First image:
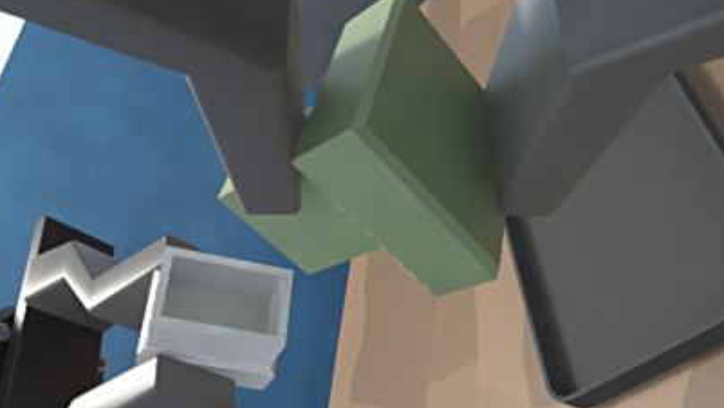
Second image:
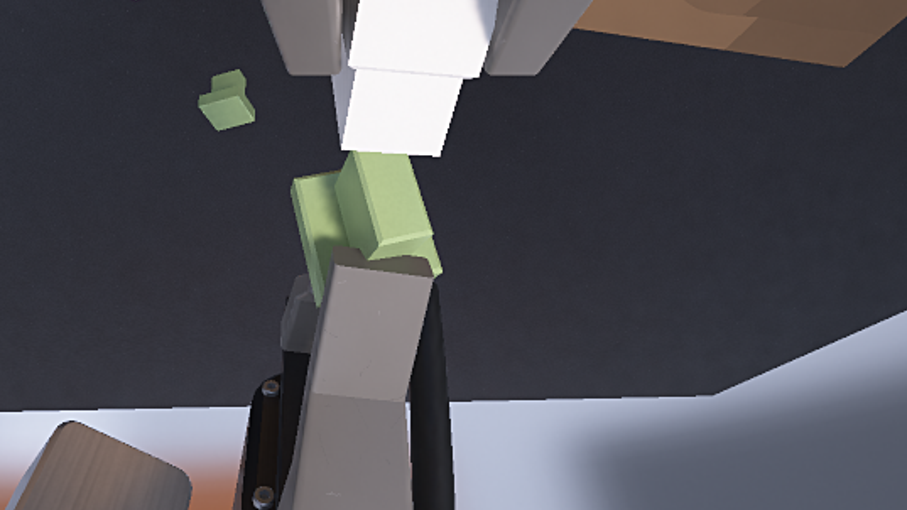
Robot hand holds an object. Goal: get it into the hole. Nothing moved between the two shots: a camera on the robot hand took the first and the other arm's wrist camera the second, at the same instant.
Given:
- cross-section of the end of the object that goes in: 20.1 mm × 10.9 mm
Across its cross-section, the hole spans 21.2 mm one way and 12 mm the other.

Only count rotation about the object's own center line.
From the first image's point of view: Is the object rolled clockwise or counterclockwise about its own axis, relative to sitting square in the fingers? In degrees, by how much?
19° clockwise
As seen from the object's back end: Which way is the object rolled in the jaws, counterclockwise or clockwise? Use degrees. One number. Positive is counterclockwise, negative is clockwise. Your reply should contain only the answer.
-19
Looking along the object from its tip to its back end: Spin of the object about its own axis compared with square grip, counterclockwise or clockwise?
counterclockwise
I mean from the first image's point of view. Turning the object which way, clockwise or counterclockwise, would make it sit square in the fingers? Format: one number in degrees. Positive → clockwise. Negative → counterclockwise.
-19
